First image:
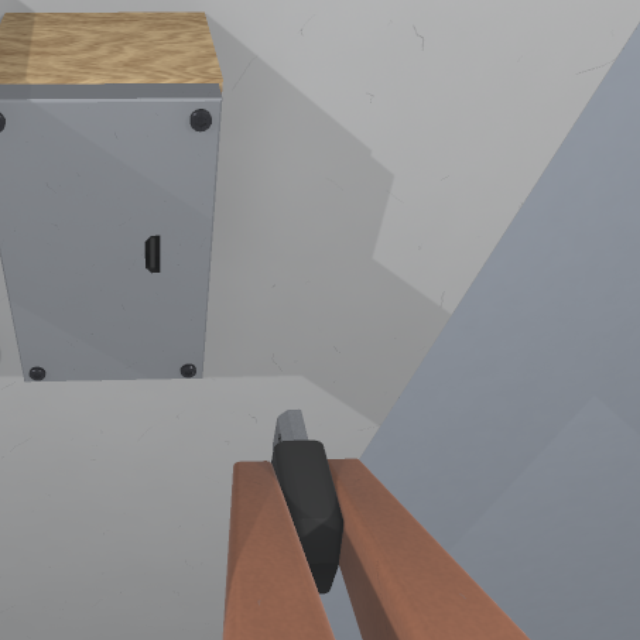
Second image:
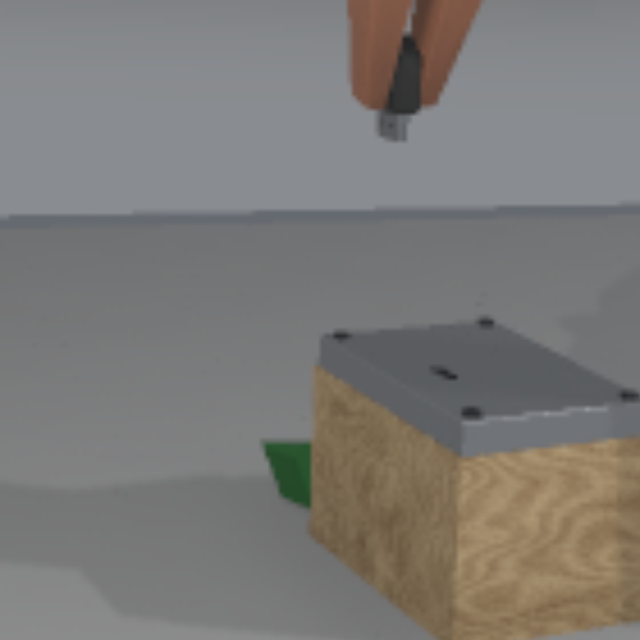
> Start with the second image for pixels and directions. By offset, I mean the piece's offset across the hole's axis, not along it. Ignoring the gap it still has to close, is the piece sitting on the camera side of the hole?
Yes
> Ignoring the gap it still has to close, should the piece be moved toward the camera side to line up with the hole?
No
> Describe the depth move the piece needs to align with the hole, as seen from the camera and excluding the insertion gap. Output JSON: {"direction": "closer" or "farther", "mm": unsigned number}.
{"direction": "farther", "mm": 21.3}
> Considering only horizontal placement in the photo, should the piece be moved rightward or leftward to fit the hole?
It should be moved rightward.
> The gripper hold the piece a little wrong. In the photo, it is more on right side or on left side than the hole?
Left side
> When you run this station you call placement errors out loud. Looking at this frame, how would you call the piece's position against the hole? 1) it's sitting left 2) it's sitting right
1
